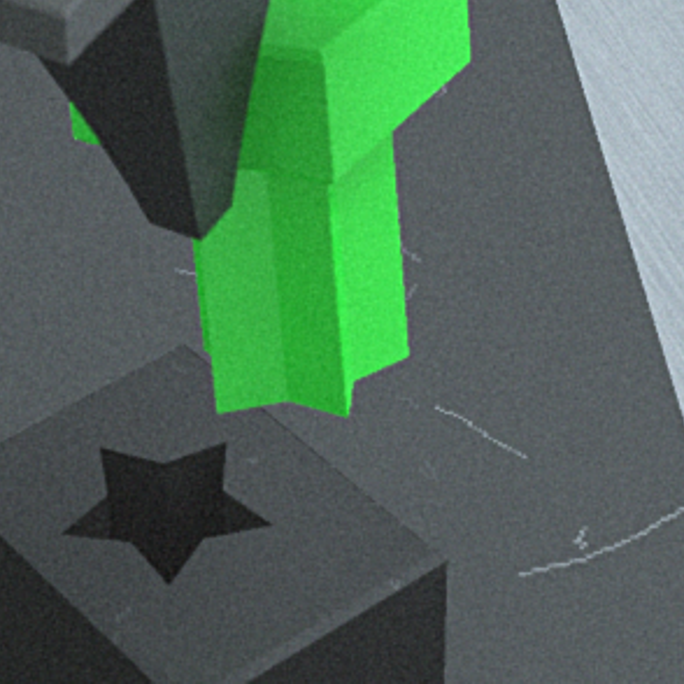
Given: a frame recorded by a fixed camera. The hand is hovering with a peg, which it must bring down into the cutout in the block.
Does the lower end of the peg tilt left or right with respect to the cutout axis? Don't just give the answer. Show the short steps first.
Lower end at (299, 369)
30 mm back along its center line: (277, 139)
If it were straight, that would be at (295, 167)
The difference has a component of 16.1 px left
At about 8.92 px/mm, that's 16.1 / 8.92 = 1.8 mm
Its top leans asin(1.8 / 30) = 3° that way, so its lower end points right
=> right
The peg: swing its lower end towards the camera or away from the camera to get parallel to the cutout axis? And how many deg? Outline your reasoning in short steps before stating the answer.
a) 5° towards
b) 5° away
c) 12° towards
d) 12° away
Lower end at (299, 369)
30 mm back along its center line: (277, 139)
If it were straight, that would be at (295, 167)
The difference has a component of 34.3 px away from the camera
At about 5.44 px/mm, that's 34.3 / 5.44 = 6.3 mm
Its top leans asin(6.3 / 30) = 12° that way, so its lower end points towards the camera
=> d
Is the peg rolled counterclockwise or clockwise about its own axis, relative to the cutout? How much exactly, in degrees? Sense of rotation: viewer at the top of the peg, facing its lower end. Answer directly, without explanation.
22° counterclockwise
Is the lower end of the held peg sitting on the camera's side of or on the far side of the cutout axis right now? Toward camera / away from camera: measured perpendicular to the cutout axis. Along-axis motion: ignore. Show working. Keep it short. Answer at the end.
Lower end at (299, 369), cutout at (165, 505)
Gap along the axis ≈ 30.7 mm
Pushed straight in, it lands at (302, 557)
Its miss has a component of 54.9 px towards the camera
Scale that way ≈ 5.72 px/mm
Offset = 54.9 / 5.72 = 9.6 mm
=> camera's side
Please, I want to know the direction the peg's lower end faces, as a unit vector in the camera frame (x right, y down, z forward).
[0.11, 0.91, 0.40]
